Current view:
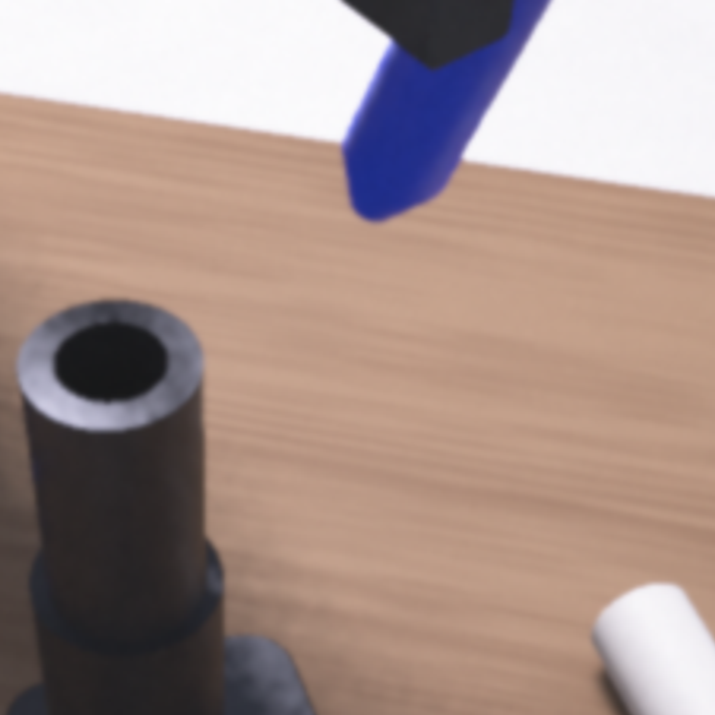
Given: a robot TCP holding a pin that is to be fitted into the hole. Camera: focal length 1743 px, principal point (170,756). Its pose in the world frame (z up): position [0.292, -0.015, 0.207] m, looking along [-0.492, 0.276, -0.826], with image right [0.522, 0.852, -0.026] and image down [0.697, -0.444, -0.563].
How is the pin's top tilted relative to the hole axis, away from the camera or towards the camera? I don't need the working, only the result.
towards

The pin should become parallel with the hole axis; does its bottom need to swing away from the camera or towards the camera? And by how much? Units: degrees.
towards, 11°

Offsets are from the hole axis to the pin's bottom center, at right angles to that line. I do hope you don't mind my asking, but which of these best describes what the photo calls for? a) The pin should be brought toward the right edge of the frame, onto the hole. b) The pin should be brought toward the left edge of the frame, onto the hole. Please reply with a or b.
b

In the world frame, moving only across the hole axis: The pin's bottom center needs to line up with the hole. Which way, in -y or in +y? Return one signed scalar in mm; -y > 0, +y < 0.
22.9

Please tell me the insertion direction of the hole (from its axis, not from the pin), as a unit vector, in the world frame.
[0.00, 0.00, -1.00]

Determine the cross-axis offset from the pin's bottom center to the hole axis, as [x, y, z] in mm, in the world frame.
[-10.6, -22.9, 0.0]

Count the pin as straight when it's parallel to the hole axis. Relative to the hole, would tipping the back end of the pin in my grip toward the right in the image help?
No

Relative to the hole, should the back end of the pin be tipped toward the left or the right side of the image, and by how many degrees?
Toward the left side, 16 degrees

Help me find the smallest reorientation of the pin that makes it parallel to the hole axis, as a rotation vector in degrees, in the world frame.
[8, -18, 0]

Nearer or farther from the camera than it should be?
farther

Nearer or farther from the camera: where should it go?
nearer

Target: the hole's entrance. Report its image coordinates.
(110,362)

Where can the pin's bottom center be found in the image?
(371,203)

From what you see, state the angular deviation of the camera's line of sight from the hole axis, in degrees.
47°

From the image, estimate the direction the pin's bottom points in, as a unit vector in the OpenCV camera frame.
[-0.25, 0.38, 0.89]

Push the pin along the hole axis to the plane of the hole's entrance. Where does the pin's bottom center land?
(360,336)

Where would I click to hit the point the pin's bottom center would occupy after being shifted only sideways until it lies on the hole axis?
(101,230)
